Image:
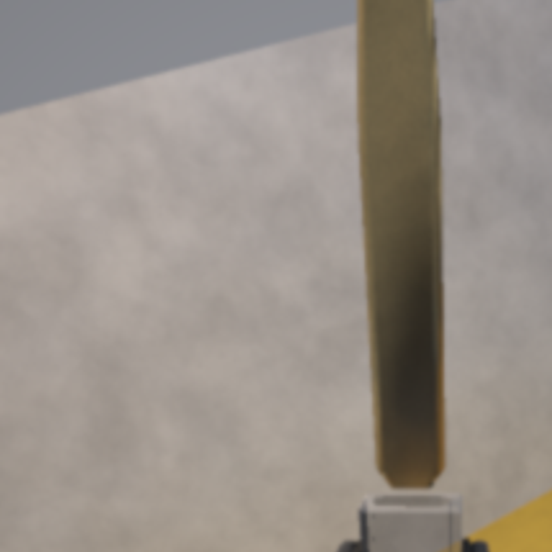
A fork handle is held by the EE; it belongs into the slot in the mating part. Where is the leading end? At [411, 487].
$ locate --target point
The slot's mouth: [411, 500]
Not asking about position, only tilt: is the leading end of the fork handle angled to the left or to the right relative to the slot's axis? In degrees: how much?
0 deg
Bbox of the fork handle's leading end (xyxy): [390, 485, 431, 489]
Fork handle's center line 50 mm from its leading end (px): [402, 205]
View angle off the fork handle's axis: 72 deg
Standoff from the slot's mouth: 2.9 mm
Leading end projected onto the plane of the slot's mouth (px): [411, 501]
